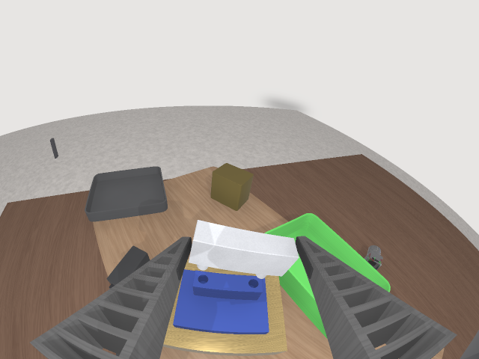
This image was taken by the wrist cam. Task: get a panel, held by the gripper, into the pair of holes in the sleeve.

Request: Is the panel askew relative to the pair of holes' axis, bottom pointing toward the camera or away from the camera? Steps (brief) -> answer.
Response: Bottom at (232, 271)
30 mm back along its center line: (244, 248)
If it were straight, that would be at (237, 248)
The difference has a component of 1.5 px away from the camera
At about 1.27 px/mm, that's 1.5 / 1.27 = 1.2 mm
Its tail end leans asin(1.2 / 30) = 2° that way, so its bottom points toward the camera
So: toward
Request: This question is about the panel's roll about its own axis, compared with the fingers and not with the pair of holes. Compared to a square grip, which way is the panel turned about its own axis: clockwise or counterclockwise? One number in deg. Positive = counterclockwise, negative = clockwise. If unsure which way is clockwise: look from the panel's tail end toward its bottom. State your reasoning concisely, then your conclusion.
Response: Across its bottom, its midline runs from (197, 264) to (265, 275)
Square in the fingers, that would run from (197, 264) to (265, 275)
So it's rolled about 0°
So: 0
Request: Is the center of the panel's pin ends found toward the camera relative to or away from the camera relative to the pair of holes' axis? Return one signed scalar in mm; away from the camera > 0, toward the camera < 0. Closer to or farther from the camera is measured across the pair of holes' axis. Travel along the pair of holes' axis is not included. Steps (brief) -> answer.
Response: Bottom at (232, 271), pair of holes at (228, 281)
Gap along the axis ≈ 30.3 mm
Pushed straight in, it lands at (228, 287)
Its miss has a component of 5.3 px toward the camera
Scale that way ≈ 1.0 px/mm
Offset = 5.3 / 1.0 = 5.3 mm
So: -5.3
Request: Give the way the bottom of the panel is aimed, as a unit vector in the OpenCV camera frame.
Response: [-0.29, 0.82, 0.50]
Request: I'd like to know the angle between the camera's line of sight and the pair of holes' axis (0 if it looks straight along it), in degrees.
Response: 26
